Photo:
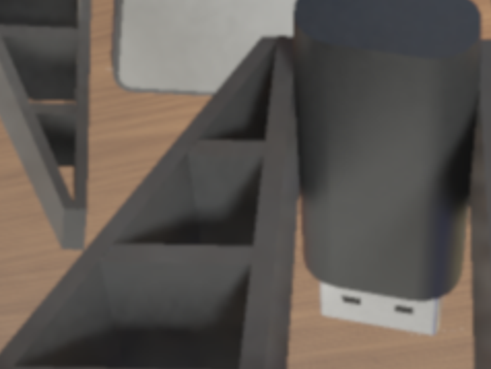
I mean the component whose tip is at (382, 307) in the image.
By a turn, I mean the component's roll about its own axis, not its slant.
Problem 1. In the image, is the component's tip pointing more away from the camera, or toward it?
Away
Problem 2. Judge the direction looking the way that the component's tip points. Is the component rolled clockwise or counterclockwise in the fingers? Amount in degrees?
Clockwise, 11°
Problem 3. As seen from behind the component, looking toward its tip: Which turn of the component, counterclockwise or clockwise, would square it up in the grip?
Counterclockwise
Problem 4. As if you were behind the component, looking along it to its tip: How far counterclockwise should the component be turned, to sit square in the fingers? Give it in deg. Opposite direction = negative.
11
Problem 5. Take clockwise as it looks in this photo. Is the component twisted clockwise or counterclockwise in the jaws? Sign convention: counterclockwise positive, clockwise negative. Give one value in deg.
-11
